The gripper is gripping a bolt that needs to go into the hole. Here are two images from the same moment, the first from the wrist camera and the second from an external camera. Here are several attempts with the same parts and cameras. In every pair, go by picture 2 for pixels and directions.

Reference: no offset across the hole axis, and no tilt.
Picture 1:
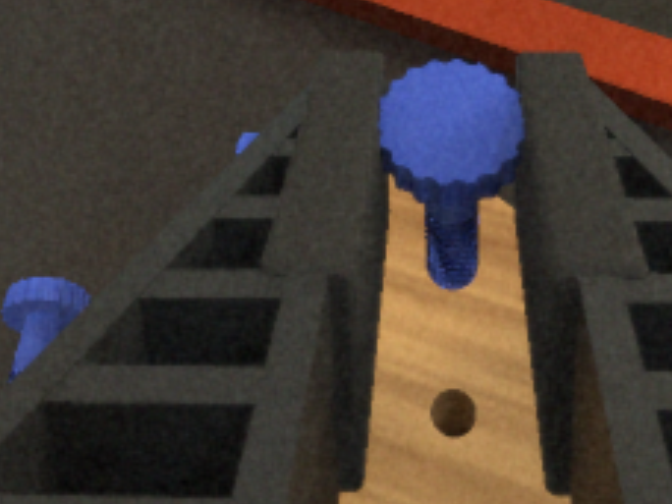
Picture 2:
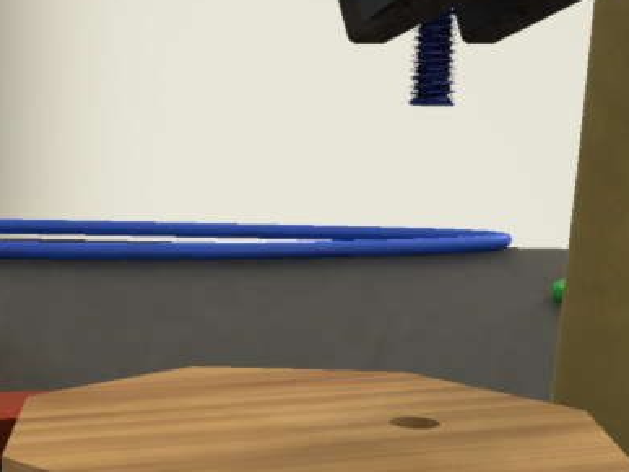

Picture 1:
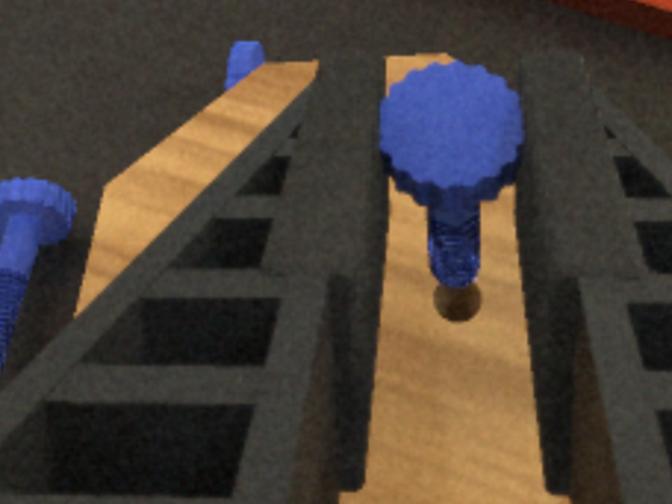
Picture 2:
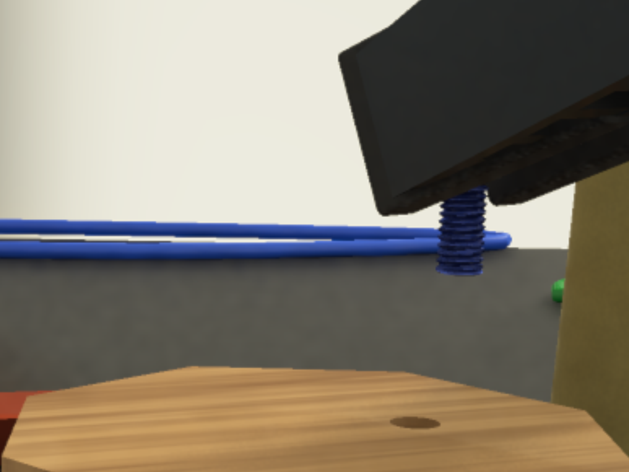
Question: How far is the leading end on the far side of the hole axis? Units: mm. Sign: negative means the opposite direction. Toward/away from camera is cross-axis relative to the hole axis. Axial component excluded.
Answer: -4
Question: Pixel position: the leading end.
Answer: [459, 271]
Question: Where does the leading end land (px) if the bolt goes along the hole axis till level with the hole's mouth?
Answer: [450, 433]
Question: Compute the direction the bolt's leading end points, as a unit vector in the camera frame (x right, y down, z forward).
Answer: [-0.03, 0.98, 0.22]
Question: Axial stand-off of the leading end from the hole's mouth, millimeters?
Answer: 20 mm

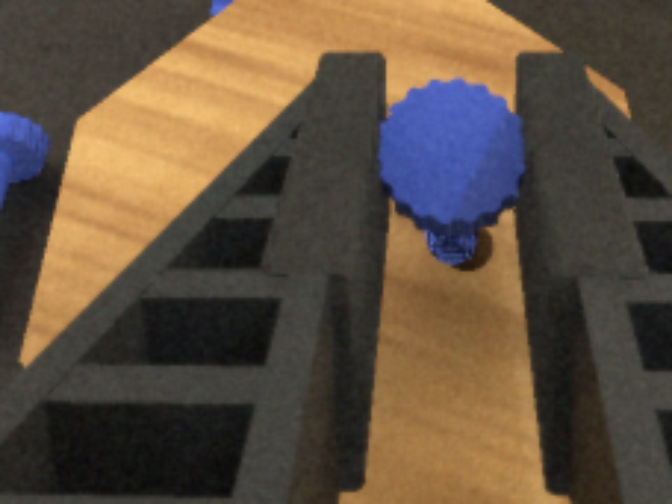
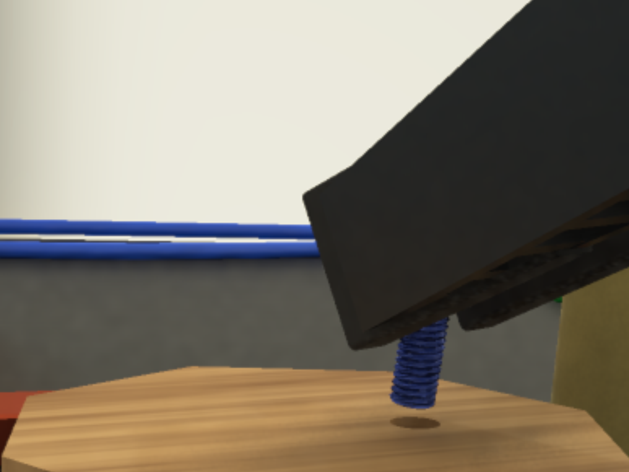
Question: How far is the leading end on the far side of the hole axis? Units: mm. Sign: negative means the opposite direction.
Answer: -2
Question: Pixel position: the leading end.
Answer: [412, 401]
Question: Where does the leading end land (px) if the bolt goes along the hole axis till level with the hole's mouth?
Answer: [410, 426]
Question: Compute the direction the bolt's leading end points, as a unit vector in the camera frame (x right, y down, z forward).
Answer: [-0.12, 0.94, 0.31]
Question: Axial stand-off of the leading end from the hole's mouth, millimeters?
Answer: 3 mm

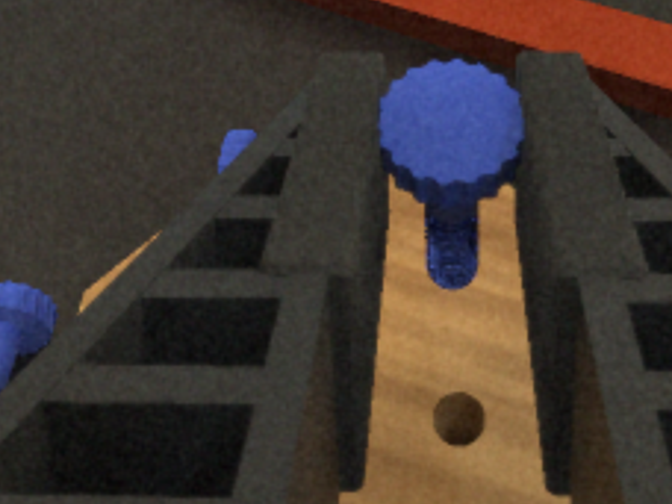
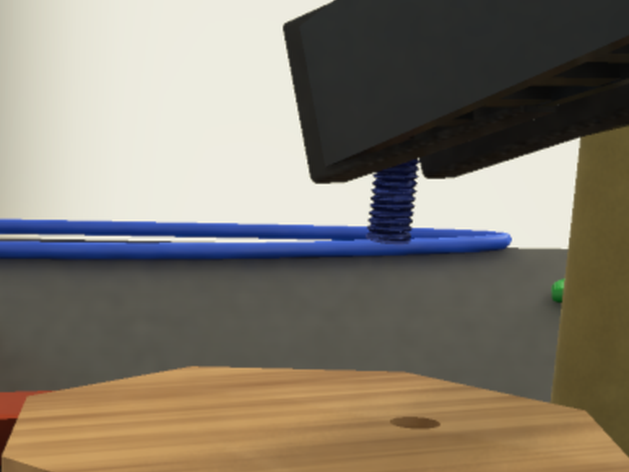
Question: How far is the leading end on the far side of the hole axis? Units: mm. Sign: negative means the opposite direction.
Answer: 4
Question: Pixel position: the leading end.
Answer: [388, 240]
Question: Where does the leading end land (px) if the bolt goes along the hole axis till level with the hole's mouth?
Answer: [379, 413]
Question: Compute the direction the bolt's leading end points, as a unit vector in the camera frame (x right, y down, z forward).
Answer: [-0.09, 0.97, 0.24]
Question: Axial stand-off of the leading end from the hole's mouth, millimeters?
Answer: 23 mm
